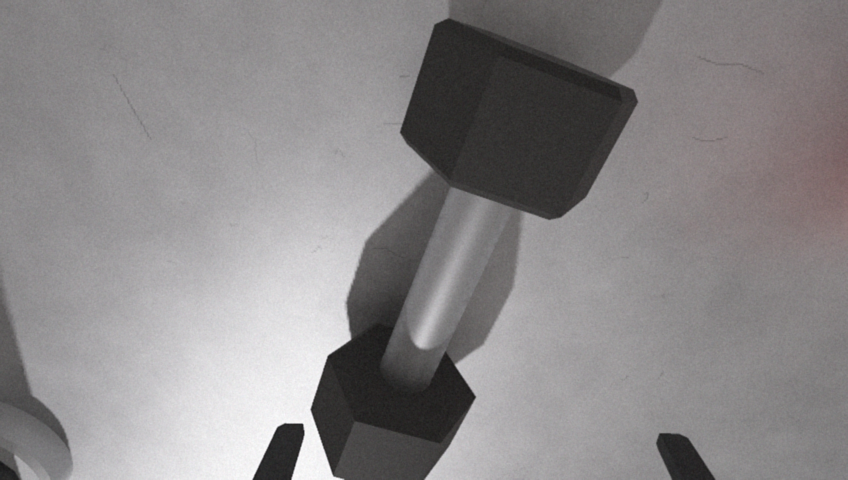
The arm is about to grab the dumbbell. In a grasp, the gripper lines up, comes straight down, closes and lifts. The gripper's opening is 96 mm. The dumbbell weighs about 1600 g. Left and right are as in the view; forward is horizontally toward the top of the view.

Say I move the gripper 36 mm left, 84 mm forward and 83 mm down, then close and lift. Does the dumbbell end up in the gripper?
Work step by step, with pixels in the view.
Open fingertips: [235, 65] and [509, 67]
Their height above the table: 18 mm
Way in: a finger hits the dumbbell at [530, 98].
Answer: No.

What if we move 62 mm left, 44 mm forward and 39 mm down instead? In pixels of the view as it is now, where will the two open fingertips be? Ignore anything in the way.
[121, 221] and [431, 226]

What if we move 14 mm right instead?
[354, 429] and [709, 439]
